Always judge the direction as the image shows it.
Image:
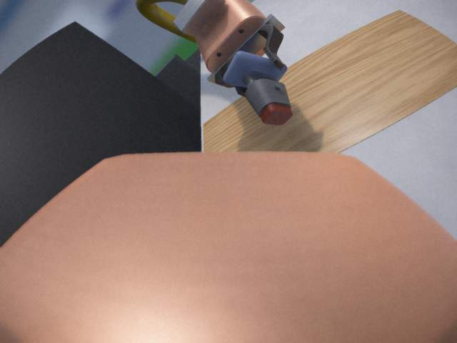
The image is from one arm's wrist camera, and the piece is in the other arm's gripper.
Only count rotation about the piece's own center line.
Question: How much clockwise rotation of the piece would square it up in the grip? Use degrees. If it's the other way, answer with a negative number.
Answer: 18
